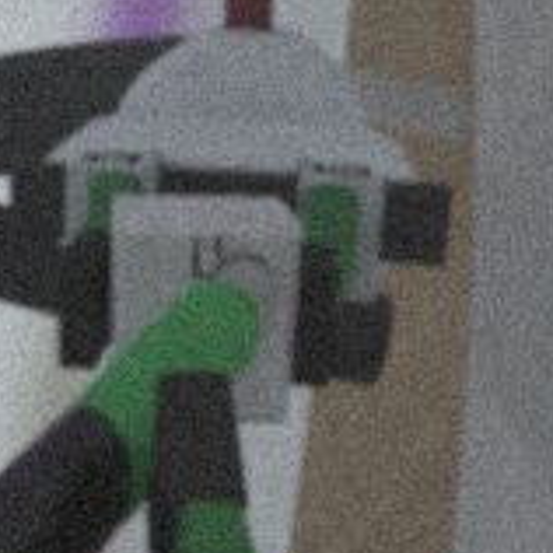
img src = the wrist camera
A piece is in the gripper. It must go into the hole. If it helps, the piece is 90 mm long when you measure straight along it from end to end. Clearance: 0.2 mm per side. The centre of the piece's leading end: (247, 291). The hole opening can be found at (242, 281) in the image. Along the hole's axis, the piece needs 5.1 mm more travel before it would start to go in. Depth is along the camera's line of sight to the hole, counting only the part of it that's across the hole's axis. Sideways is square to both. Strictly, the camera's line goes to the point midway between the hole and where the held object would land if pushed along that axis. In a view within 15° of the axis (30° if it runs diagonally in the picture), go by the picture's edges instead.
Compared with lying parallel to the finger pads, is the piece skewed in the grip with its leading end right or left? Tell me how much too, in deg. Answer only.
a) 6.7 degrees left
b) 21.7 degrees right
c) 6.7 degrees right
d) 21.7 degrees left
b
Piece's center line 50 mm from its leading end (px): (138, 417)
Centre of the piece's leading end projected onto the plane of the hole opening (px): (242, 281)
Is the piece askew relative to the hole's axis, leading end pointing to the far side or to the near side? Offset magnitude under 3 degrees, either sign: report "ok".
Far side
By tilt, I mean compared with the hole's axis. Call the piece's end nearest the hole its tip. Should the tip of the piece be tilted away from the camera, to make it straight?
No
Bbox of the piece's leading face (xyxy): [217, 261, 276, 320]
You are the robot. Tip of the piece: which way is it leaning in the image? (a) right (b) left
a
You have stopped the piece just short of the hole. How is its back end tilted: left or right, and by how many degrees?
Left, 18.8°
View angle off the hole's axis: 18.8 degrees
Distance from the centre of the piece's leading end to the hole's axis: 0 mm
